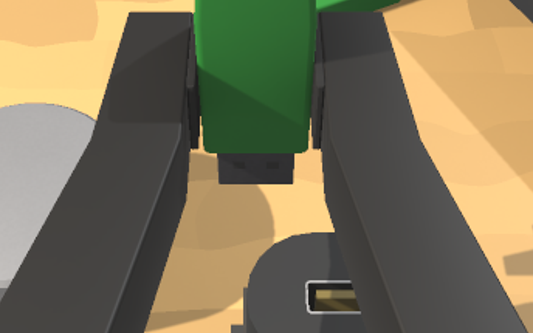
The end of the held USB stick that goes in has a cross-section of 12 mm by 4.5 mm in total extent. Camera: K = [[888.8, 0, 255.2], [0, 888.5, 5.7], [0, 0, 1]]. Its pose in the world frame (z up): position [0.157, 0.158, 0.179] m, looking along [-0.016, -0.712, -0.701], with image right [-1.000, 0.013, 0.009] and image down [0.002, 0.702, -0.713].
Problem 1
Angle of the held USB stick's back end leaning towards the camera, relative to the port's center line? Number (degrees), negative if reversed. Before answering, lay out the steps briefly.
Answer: Lower end at [256, 173]
30 mm back along its center line: [255, 51]
If it were straight, that would be at [258, 47]
The difference has a component of 3.7 px towards the camera
At about 5.34 px/mm, that's 3.7 / 5.34 = 0.7 mm
Its back end leans asin(0.7 / 30) = 1° that way, so its lower end points away from the camera
Answer: 1
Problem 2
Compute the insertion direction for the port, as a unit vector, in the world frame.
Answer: [0.00, 0.00, -1.00]
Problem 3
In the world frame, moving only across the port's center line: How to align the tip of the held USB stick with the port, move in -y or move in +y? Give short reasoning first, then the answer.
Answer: Move right ≈ 16.2 mm, along [-0.99, 0.12, 0.00]
Move away from the camera ≈ -15.1 mm, along [-0.12, -0.99, 0.00]
y: 16.2 × 0.12 + -15.1 × -0.99 = 16.9 mm
Answer: +y
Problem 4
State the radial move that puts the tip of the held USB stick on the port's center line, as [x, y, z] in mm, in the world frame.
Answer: [-14.2, 17.0, 0.0]
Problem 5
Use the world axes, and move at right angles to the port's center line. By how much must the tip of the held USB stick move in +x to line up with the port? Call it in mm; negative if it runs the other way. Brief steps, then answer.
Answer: Move right ≈ 16.2 mm, along [-0.99, 0.12, 0.00]
Move away from the camera ≈ -15.1 mm, along [-0.12, -0.99, 0.00]
x: 16.2 × -0.99 + -15.1 × -0.12 = -14.2 mm
Answer: -14.2
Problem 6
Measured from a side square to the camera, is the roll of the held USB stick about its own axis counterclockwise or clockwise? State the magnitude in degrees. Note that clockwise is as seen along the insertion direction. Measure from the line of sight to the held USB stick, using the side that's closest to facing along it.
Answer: 0°
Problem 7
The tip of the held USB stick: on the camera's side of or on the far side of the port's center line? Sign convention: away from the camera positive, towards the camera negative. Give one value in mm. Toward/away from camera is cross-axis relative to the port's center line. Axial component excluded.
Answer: 15.1
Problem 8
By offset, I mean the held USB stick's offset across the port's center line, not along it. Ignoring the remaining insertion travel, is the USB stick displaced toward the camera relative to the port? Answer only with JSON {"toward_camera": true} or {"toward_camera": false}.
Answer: {"toward_camera": false}
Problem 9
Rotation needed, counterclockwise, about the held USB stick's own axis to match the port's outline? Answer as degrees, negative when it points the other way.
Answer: 0
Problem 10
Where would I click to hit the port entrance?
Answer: [347, 296]
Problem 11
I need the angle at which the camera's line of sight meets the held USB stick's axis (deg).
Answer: 34°
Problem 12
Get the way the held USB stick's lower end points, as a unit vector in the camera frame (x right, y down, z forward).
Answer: [0.00, 0.70, 0.72]
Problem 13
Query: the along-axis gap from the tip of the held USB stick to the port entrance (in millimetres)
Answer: 8.9 mm
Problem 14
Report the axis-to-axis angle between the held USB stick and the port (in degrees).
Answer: 1°
